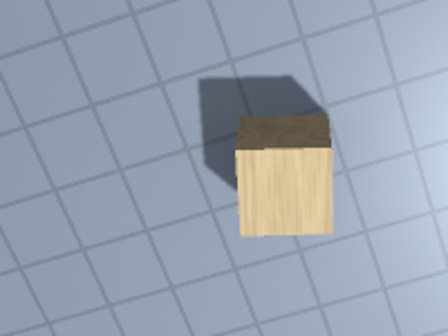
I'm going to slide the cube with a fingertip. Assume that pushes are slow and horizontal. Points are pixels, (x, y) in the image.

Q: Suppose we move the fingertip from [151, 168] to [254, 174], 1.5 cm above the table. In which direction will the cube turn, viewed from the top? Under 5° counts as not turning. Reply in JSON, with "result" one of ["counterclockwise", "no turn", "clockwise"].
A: {"result": "no turn"}
